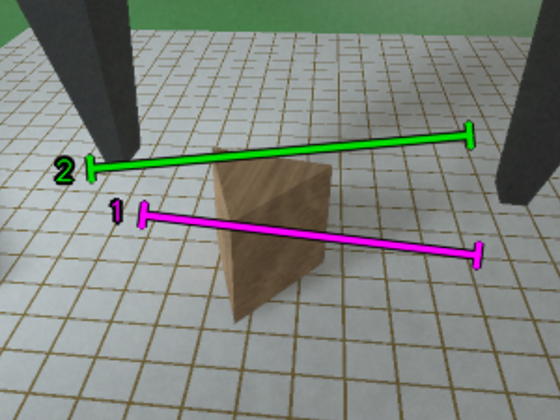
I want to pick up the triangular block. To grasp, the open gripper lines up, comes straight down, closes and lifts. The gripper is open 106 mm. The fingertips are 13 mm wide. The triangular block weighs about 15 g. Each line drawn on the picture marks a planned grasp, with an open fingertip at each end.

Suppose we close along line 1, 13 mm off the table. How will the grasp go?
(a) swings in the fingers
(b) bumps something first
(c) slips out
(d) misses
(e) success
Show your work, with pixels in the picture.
Open fingertips: (143, 215) and (477, 255)
Way in: clear.
The fingers overlap it by 24 mm from their tips.
Width at the pads: 35 mm
Once gripped, the pads press on it about 5° from head-on.
Weight: about 15 g
Center of mass: (258, 227), 8 mm horizontally from the middle of where it's gripped
The pads can hold that.
Answer: e
